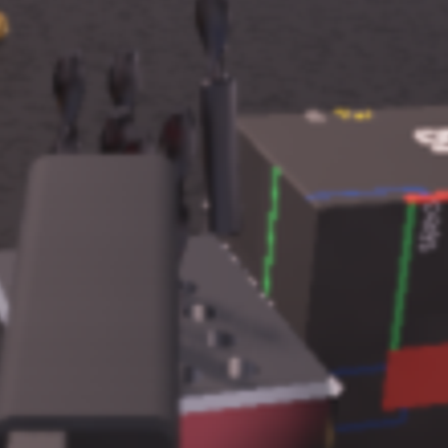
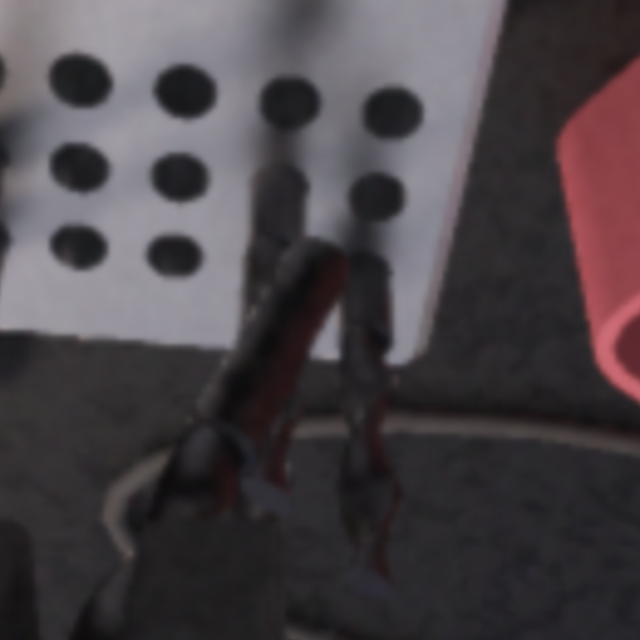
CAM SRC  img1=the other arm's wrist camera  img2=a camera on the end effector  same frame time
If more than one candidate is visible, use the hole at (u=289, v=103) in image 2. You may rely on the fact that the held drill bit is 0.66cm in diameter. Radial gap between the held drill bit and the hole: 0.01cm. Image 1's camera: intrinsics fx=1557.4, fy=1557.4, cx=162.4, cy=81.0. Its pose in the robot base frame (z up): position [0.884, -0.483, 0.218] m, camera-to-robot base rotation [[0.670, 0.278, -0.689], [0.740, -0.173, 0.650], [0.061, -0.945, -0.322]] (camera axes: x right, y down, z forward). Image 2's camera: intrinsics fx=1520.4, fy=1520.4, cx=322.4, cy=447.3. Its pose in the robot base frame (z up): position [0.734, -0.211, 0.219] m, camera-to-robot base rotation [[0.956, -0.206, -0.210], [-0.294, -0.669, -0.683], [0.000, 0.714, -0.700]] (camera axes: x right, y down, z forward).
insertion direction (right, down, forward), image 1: [-0.06, 0.94, 0.32]
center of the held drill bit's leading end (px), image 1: [224, 234]
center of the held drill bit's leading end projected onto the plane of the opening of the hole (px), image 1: [215, 349]
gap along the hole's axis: 0.0232 m
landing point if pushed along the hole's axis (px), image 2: [320, 124]
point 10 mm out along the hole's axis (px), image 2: [288, 158]
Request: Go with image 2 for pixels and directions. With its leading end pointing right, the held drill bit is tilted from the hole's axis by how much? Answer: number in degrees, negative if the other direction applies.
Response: 18
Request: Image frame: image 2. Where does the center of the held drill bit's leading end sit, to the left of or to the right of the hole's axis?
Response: right
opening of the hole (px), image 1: [219, 339]
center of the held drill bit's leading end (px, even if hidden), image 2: [320, 260]
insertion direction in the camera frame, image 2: [0.00, -0.71, 0.70]
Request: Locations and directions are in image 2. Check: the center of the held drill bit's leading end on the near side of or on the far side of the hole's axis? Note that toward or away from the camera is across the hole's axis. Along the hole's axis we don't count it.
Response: far side
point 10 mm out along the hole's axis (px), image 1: [223, 291]
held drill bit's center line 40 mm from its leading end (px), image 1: [213, 11]
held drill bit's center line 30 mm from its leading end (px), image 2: [206, 470]
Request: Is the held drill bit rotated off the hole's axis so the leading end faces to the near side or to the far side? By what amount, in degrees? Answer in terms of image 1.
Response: near side, 17 degrees
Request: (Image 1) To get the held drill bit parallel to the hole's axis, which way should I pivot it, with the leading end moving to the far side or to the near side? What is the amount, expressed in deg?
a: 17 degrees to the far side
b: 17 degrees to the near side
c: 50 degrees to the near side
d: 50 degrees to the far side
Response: a
